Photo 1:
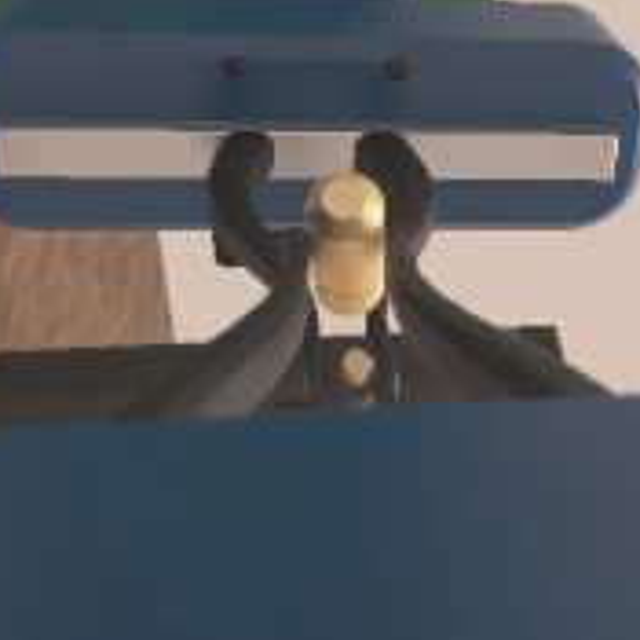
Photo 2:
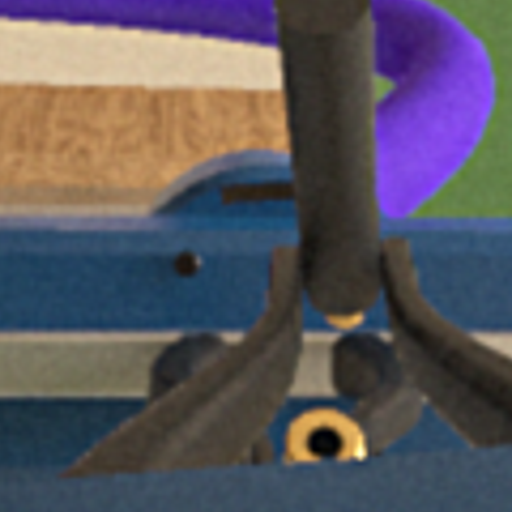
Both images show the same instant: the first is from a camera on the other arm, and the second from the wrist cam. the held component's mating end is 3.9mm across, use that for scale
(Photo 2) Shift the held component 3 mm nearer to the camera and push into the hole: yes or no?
No. Tilt the held component's back end 7° to the right, pivoting on its tip. Then make that move, and guide it straight in.
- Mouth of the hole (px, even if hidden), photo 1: (349, 285)
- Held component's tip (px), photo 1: (357, 362)
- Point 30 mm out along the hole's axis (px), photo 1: (353, 365)
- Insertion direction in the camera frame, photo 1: [-0.02, -0.54, -0.84]
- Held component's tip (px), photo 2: (344, 312)
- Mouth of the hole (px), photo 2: (325, 442)
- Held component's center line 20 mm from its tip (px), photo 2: (335, 189)
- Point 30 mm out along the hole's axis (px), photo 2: (347, 285)
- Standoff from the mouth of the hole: 22 mm
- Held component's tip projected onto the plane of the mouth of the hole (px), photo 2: (328, 422)
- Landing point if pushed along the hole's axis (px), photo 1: (354, 303)
